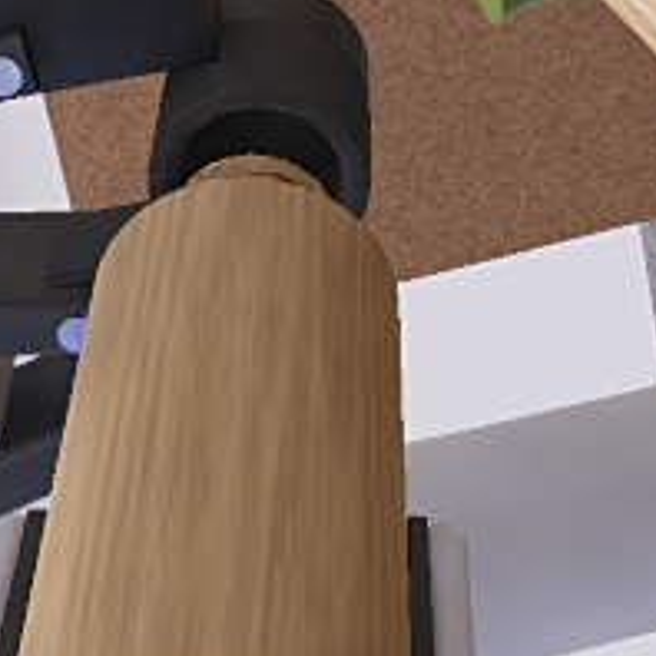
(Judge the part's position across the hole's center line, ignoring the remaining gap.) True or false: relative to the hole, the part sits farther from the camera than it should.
False

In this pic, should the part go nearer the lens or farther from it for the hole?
Farther

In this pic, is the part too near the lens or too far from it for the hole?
Too near
